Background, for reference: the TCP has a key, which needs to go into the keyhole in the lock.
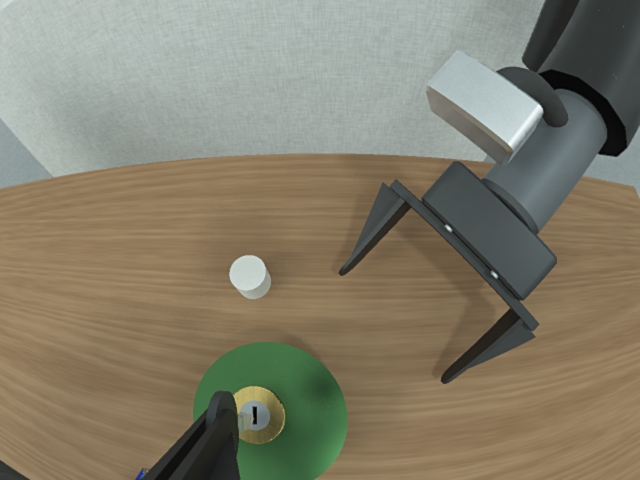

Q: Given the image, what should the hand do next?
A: It's lined up and straight, so slide it straight in.

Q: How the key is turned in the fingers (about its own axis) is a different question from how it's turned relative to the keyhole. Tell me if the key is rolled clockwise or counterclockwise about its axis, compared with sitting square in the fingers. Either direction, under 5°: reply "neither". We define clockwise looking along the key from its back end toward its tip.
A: neither

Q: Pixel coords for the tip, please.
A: (251, 416)

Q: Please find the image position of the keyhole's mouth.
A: (254, 415)

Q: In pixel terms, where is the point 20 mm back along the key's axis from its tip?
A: (239, 421)

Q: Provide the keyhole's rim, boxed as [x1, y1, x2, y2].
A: [252, 406, 257, 424]

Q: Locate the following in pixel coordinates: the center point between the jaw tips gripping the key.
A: (228, 422)

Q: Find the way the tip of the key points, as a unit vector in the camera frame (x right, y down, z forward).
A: [0.02, 0.44, 0.90]

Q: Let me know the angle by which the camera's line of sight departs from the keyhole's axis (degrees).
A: 14°

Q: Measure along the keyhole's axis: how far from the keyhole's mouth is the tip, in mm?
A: Unclear when looking along the axis: probably 0 to 10 mm. A side view would help.

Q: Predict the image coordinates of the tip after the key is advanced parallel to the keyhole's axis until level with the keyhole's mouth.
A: (254, 415)
